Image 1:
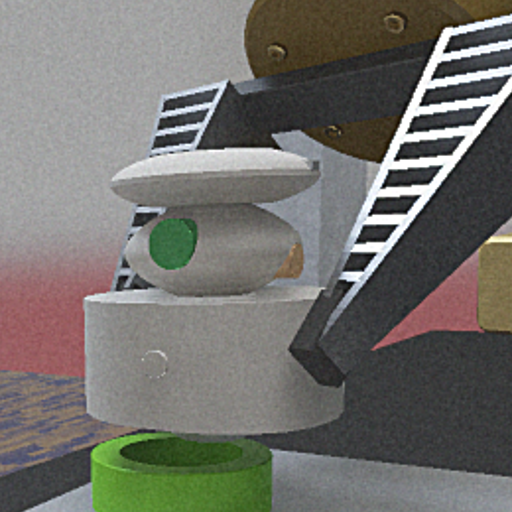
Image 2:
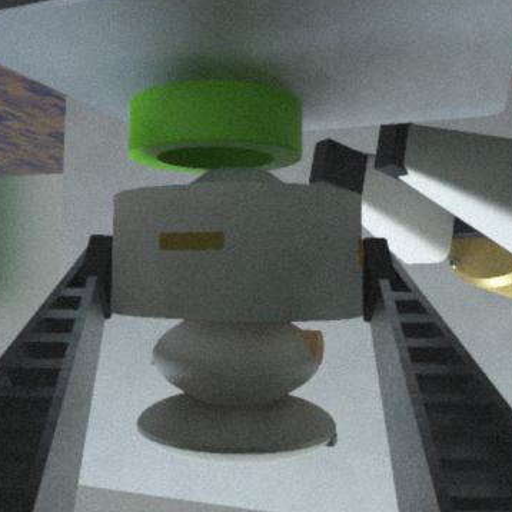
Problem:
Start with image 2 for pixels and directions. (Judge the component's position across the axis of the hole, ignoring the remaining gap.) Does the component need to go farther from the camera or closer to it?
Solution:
Farther from the camera, by 5 mm.
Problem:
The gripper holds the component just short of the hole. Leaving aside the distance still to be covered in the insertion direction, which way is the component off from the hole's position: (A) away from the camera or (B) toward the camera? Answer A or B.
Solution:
B
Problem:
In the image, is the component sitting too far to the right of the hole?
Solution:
Yes
